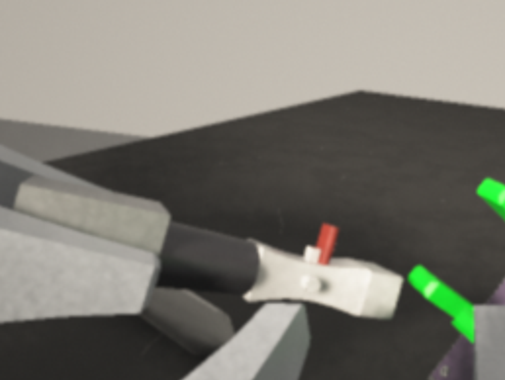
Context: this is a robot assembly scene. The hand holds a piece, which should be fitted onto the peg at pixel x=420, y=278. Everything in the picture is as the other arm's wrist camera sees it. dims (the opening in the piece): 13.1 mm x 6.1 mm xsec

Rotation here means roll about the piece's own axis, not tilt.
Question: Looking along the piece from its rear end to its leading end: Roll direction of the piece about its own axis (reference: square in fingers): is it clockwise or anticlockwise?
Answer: Anticlockwise

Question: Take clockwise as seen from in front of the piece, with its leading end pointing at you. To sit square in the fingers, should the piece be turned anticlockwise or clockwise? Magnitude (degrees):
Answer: Anticlockwise, 11°
